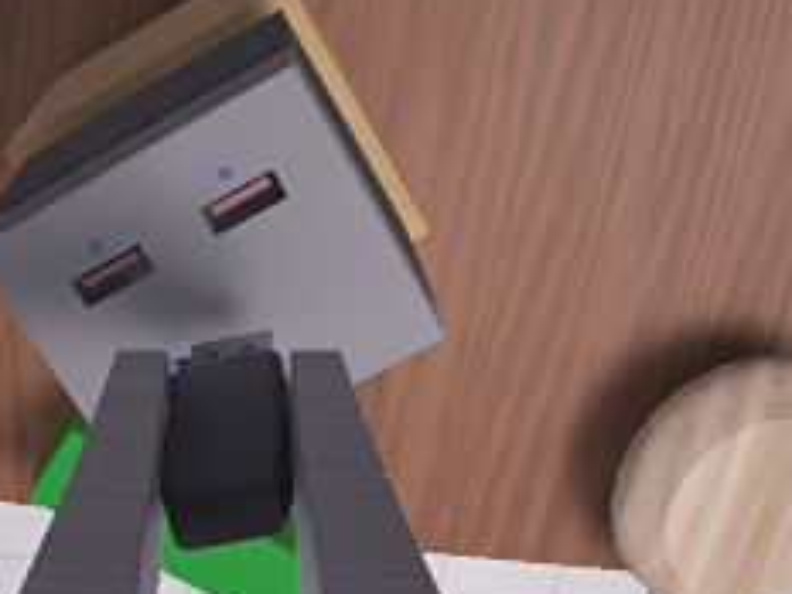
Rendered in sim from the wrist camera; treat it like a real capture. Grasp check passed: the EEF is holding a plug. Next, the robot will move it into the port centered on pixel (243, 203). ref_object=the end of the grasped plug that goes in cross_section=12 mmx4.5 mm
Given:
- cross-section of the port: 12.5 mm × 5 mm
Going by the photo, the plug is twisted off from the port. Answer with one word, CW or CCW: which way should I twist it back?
CCW
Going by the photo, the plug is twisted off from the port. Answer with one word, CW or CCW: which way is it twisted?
CW
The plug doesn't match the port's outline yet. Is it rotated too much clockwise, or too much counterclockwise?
It's rotated too much clockwise.
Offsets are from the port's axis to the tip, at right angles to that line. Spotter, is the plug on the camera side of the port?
No
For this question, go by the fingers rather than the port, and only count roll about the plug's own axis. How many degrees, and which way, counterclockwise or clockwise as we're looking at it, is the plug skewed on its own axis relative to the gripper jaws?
13 degrees counterclockwise
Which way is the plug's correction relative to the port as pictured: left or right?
Right
